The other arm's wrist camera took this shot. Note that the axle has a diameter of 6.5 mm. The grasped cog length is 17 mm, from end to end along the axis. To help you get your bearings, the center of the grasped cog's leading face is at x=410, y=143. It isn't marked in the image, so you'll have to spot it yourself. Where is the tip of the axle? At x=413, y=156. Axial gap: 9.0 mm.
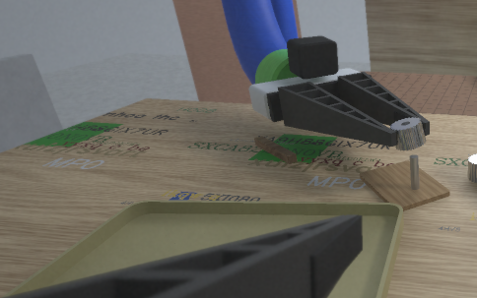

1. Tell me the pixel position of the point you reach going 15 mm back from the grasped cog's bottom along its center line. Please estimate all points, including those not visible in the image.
x=406, y=125
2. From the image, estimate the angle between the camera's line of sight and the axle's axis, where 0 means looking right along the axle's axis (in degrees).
66 degrees
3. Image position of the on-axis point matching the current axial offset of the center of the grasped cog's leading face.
x=413, y=145
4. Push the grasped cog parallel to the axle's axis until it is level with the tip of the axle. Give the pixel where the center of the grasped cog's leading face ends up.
x=411, y=154
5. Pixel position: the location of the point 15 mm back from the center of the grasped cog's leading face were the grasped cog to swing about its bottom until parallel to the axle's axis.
x=410, y=125
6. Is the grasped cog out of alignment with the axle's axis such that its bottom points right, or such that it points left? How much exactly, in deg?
right, 11 degrees
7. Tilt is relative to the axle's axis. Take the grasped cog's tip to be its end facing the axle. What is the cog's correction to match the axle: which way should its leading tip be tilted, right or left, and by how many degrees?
Left, 11 degrees
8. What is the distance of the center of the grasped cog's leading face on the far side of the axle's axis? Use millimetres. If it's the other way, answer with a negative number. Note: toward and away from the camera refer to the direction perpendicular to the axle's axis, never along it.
3
